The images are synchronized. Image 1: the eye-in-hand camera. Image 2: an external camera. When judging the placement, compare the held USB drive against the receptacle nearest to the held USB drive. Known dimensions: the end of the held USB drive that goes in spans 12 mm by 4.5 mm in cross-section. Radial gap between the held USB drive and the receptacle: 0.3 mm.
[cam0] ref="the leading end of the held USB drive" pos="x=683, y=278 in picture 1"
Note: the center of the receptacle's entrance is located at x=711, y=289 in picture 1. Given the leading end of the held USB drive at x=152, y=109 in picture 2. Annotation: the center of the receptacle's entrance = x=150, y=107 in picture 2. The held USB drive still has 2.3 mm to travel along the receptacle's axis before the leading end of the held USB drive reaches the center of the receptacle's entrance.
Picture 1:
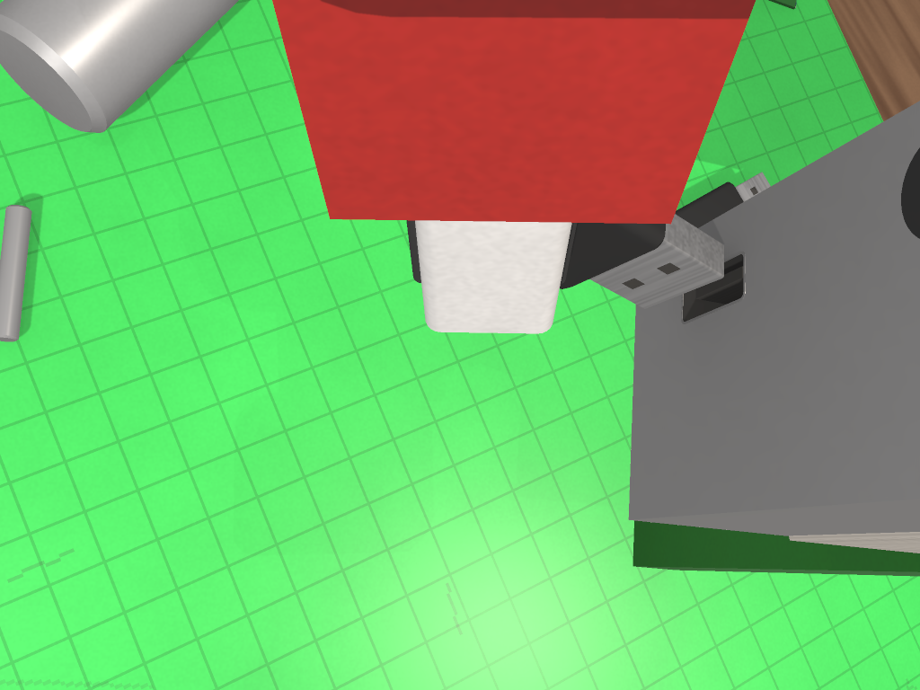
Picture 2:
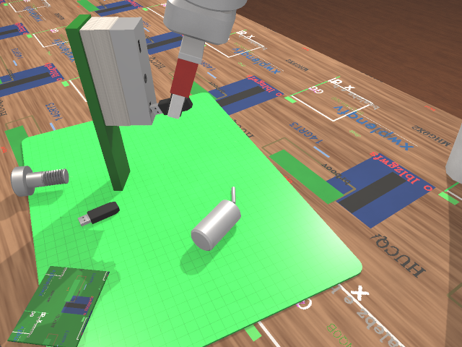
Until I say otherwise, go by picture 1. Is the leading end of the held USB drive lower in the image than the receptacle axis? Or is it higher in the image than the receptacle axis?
higher
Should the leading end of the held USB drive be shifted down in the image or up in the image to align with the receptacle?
down
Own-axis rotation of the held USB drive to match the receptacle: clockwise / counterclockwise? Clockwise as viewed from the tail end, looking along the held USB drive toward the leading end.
clockwise
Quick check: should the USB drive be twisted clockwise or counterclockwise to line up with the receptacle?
clockwise
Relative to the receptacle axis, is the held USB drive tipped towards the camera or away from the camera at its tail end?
towards
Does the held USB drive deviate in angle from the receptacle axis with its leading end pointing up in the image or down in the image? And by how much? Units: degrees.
down, 15°
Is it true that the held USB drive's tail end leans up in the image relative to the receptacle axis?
yes
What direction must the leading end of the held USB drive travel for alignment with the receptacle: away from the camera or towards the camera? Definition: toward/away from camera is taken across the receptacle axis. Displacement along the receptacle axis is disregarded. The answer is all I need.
towards
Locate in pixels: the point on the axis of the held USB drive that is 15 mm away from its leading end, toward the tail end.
x=594, y=226
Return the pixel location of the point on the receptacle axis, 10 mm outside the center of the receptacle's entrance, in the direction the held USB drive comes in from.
x=634, y=275
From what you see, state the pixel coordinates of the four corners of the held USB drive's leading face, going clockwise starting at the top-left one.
x=645, y=278, x=725, y=244, x=725, y=278, x=644, y=310
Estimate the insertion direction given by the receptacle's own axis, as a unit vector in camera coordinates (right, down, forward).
[0.95, 0.14, 0.29]
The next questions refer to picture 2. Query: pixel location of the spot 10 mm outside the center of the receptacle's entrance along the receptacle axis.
x=159, y=107
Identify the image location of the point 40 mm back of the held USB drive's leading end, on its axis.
x=184, y=103
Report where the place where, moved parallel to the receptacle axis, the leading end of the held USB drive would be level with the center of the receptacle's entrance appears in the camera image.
x=150, y=109
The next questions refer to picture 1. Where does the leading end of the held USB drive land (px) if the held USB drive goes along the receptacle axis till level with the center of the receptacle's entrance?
x=700, y=281
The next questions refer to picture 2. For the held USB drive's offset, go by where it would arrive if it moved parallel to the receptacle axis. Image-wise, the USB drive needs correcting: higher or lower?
Higher
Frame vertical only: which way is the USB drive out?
Toward the bottom
